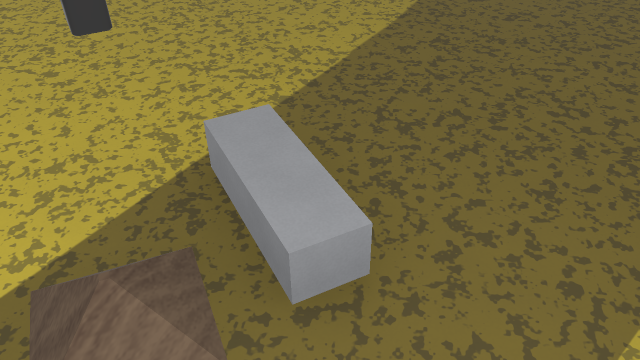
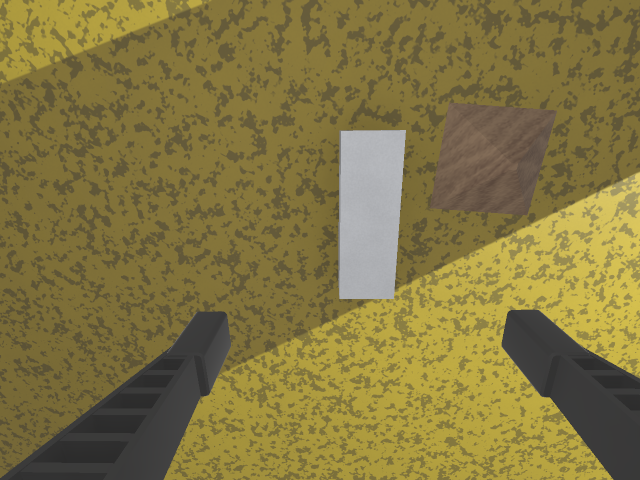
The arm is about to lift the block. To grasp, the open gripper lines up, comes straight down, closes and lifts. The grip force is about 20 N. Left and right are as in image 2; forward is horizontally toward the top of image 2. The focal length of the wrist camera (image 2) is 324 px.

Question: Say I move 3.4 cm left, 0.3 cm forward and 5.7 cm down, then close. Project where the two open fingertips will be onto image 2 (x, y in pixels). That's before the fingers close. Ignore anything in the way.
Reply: (191, 251) and (365, 249)

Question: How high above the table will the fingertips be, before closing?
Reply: 0.7 cm

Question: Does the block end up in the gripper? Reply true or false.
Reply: false

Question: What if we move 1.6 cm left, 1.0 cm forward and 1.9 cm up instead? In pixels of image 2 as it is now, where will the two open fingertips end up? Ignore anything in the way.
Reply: (132, 338) and (482, 337)

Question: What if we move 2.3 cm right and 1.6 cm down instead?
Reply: (309, 303) and (547, 302)
